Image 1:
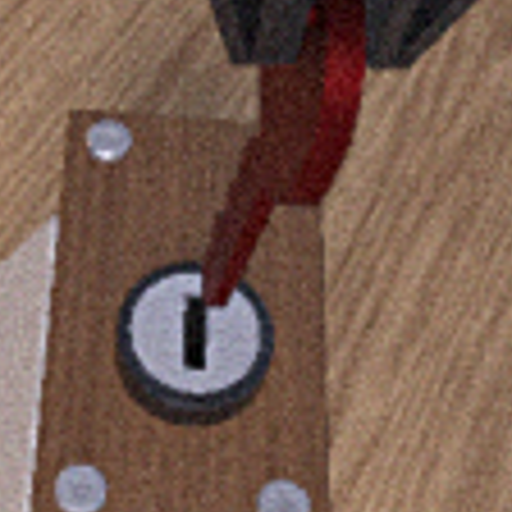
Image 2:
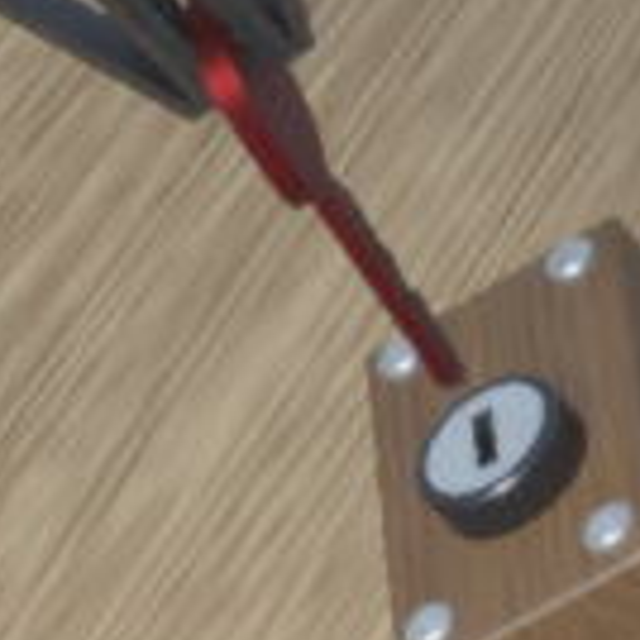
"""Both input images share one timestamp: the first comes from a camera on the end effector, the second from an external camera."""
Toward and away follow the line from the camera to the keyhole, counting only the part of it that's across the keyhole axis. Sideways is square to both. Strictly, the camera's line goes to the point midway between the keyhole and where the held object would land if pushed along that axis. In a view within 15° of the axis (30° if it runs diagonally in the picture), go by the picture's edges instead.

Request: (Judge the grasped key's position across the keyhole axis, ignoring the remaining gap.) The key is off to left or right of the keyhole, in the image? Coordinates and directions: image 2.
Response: Right
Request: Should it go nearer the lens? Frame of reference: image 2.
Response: Yes
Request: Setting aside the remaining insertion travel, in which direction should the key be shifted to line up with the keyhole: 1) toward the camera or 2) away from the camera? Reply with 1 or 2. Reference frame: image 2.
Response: 1
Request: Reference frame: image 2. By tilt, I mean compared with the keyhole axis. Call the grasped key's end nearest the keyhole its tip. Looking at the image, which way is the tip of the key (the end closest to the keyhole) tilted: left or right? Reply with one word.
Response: left
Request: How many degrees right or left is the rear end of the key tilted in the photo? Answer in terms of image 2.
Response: 6.1° right.
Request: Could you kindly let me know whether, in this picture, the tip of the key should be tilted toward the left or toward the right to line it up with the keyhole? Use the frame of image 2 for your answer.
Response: The tip should be tilted toward the right.
